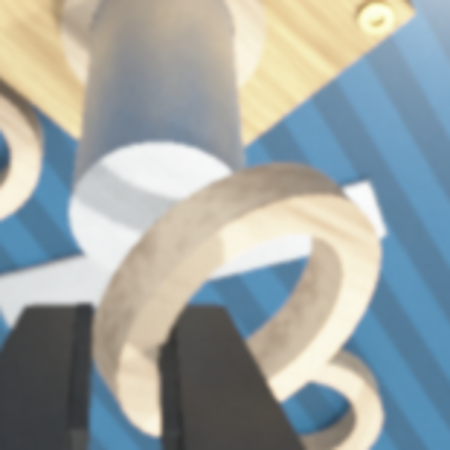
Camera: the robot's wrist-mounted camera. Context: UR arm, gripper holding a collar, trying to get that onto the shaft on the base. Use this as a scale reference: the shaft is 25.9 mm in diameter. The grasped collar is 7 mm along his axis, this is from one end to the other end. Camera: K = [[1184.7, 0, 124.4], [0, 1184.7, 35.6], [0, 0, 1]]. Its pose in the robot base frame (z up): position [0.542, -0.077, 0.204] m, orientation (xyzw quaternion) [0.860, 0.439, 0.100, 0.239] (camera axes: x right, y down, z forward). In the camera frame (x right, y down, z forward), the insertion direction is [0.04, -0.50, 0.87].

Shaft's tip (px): (159, 216)
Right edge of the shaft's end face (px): (249, 216)
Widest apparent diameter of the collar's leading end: 302 px
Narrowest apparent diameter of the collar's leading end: 173 px
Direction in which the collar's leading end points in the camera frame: [-0.48, -0.50, 0.72]
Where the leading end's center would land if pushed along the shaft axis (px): (218, 177)

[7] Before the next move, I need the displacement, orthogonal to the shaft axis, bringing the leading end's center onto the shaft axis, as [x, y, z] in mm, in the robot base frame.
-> [1.0, -11.0, 0.0]

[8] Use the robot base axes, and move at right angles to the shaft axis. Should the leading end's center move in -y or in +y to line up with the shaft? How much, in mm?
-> 11.0 mm -y

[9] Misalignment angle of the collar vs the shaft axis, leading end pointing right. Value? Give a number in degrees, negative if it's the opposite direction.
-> -30

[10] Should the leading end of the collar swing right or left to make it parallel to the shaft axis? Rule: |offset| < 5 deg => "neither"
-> Right

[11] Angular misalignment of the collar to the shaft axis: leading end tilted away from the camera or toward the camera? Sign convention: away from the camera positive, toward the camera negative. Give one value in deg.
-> -6

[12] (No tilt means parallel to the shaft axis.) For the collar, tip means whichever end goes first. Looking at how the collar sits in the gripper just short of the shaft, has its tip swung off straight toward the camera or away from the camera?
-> Its tip has swung 6° toward the camera.

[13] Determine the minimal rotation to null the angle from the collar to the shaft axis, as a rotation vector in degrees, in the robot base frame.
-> [22, -22, 0]

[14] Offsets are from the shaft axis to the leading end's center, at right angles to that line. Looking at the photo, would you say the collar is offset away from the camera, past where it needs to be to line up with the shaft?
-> No

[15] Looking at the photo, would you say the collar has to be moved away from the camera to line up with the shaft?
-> Yes
